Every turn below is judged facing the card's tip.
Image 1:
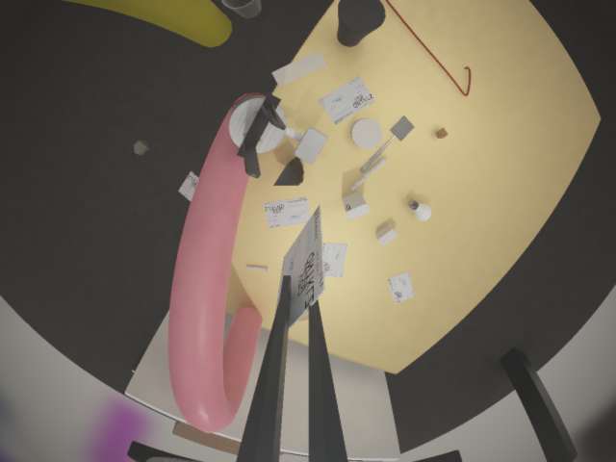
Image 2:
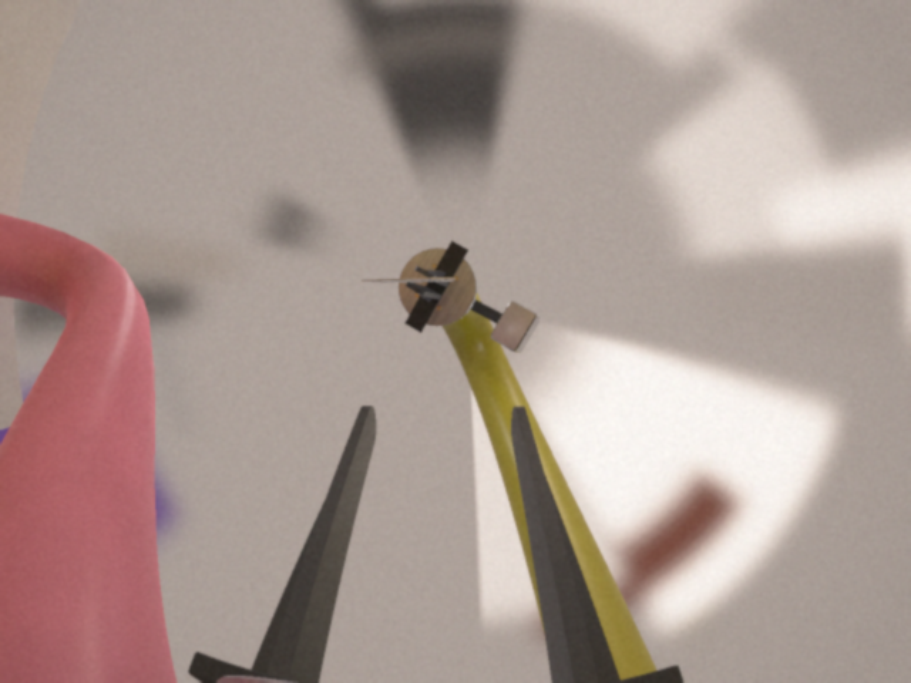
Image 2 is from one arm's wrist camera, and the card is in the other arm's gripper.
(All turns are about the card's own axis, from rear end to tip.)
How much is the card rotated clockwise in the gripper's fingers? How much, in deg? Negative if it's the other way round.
-31

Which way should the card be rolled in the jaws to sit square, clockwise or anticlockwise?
clockwise
